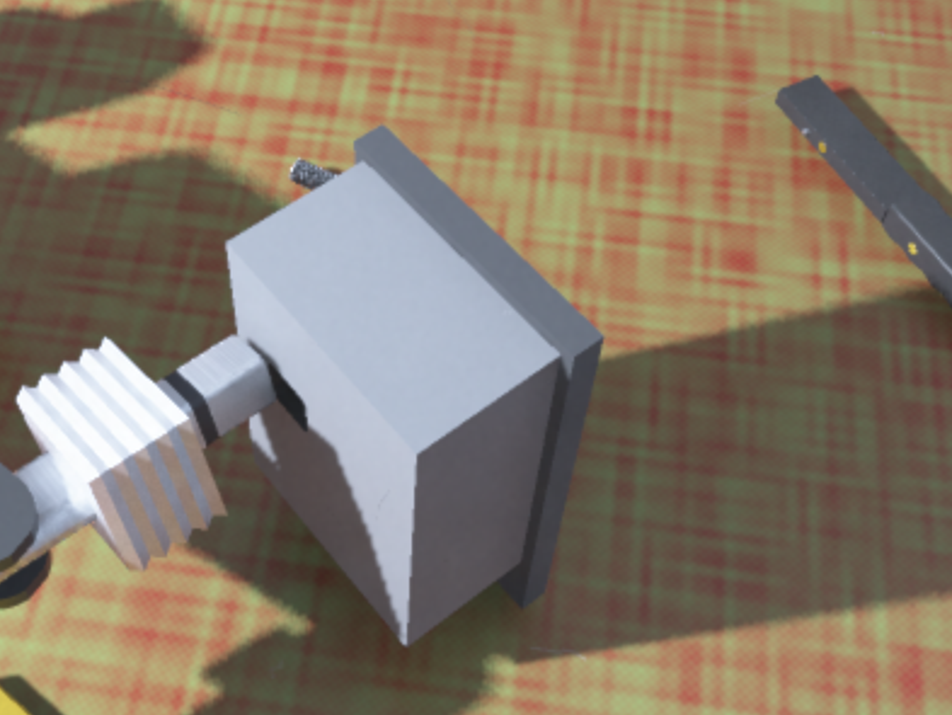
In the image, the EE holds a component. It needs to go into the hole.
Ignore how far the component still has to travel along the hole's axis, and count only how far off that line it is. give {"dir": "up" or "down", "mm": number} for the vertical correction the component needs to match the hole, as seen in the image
{"dir": "down", "mm": 7}

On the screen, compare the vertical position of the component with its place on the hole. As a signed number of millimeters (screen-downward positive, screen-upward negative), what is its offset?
-7 mm

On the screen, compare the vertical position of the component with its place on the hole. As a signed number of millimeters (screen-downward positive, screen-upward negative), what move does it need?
+7 mm
